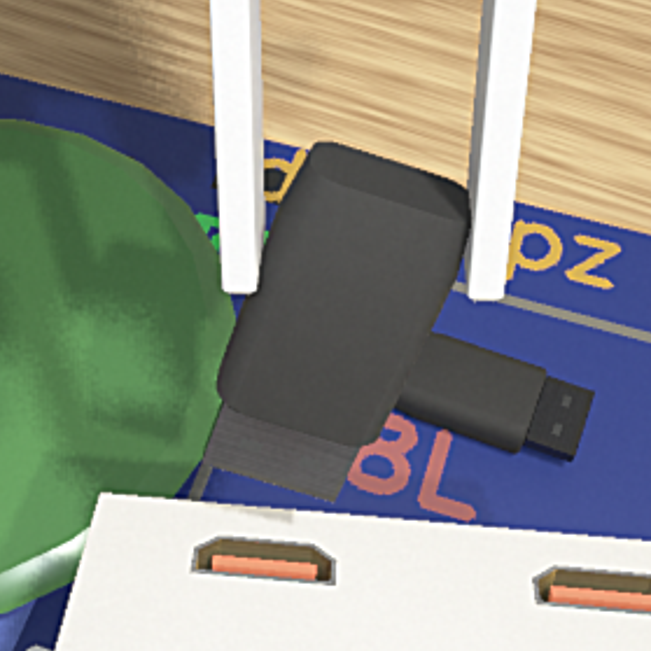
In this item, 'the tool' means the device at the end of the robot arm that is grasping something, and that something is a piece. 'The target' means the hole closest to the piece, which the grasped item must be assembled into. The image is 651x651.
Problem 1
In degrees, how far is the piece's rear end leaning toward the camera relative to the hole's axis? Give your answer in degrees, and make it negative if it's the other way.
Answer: 1
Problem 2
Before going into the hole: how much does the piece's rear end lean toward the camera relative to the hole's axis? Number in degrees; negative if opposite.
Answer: 1
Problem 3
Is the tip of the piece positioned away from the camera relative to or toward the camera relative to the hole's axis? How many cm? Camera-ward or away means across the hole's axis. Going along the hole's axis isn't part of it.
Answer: 0.0 cm
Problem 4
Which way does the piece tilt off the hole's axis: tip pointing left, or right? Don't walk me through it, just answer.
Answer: left
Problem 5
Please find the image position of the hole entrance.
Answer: (264, 559)
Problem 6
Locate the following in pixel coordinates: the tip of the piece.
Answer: (269, 469)
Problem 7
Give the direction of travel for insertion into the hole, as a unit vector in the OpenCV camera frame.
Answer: [-0.02, 0.82, 0.57]
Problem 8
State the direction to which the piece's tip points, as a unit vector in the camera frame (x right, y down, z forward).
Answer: [-0.28, 0.77, 0.58]
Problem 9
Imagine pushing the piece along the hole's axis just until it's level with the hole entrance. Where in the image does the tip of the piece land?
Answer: (264, 559)
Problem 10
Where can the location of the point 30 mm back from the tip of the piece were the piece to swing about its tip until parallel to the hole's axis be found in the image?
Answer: (282, 210)
